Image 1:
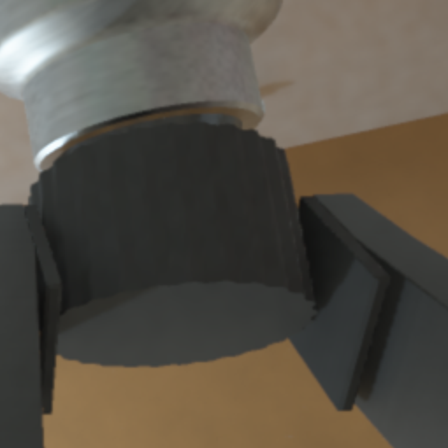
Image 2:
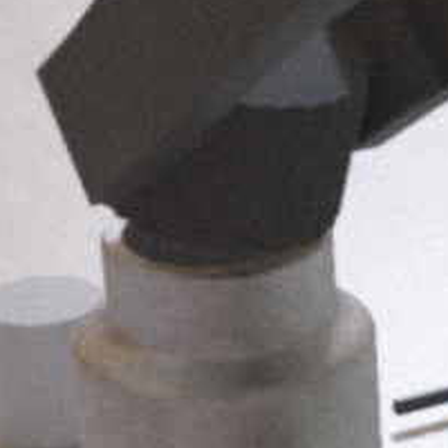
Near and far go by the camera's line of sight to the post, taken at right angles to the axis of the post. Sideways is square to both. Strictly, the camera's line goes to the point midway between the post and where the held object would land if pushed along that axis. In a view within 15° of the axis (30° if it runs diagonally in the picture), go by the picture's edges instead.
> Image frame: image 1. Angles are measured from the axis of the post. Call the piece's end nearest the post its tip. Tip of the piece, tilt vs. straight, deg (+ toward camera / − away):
-14°
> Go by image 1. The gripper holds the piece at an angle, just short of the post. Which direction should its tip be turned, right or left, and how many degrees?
Left, 2 degrees
